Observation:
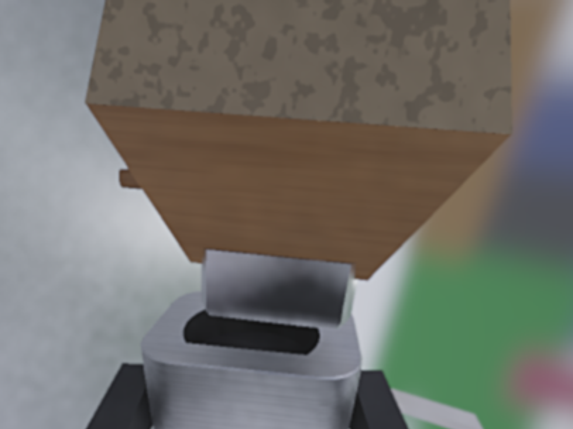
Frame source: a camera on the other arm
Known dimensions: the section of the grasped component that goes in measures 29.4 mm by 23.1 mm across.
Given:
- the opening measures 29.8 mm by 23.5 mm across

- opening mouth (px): x=252, y=329
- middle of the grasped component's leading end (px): x=275, y=307
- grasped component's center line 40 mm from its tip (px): x=299, y=62
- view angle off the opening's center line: 62 deg
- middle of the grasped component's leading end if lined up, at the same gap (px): x=252, y=298
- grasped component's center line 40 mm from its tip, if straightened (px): x=291, y=55
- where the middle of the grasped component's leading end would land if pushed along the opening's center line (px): x=274, y=339
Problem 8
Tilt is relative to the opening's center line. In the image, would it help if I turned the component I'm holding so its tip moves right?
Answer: Yes
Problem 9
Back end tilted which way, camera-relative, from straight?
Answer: Away from the camera.
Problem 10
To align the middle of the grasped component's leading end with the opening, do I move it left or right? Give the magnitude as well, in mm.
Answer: left, 5 mm
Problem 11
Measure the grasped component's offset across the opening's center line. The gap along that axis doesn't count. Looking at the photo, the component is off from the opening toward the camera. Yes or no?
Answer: Yes
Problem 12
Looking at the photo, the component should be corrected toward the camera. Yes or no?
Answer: No
